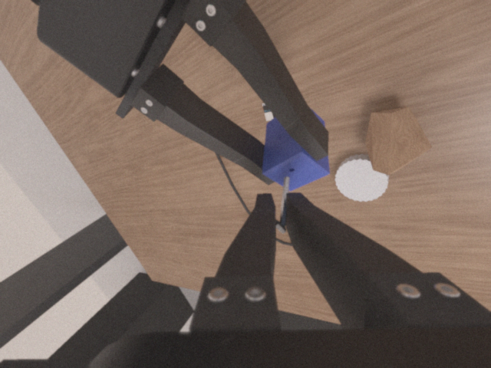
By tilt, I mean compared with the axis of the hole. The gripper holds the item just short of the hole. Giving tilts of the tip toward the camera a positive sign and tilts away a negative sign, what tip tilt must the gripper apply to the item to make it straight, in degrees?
-7°

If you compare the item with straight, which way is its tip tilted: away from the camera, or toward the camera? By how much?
Toward the camera, 7 degrees

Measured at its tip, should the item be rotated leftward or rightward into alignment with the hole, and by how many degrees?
Leftward, 4°

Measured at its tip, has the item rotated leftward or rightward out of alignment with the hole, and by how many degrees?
Rightward, 4°

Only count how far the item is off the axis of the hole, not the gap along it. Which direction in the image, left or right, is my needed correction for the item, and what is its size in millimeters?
Right, 3 mm
